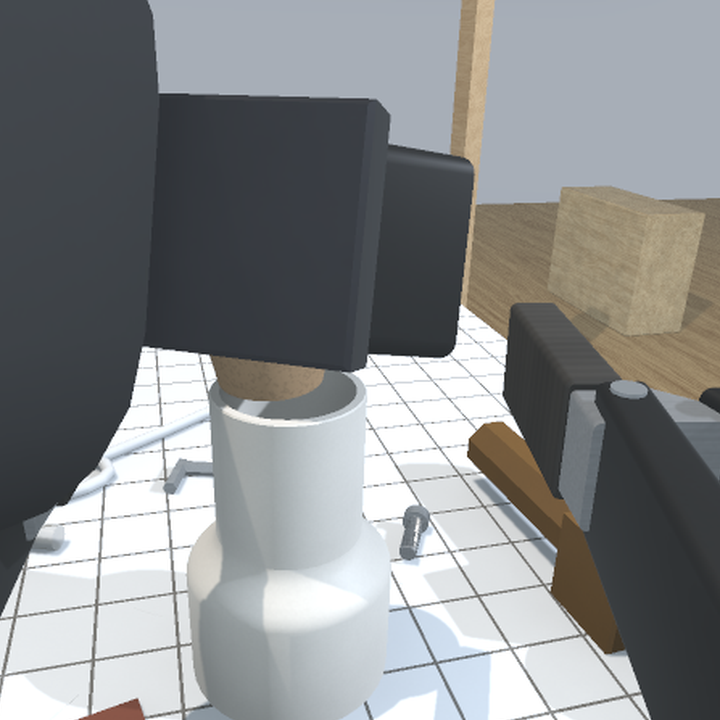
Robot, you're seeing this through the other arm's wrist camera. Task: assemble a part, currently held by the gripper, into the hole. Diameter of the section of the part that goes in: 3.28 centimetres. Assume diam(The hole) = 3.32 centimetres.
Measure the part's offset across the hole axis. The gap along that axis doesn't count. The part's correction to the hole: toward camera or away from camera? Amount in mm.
Toward camera, 1.6 mm.
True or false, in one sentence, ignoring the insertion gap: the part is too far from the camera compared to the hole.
True, it is too far from the camera.
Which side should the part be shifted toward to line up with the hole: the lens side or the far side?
the lens side
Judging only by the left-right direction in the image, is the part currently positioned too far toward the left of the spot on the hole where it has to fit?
Yes
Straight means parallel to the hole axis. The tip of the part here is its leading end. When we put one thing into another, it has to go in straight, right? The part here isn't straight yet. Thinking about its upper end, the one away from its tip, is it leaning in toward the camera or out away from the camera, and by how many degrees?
In toward the camera, 2.1 degrees.
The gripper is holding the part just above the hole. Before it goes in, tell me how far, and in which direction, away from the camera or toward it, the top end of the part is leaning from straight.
2.1 degrees, toward the camera
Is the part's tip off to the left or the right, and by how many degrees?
The right, 1.8°
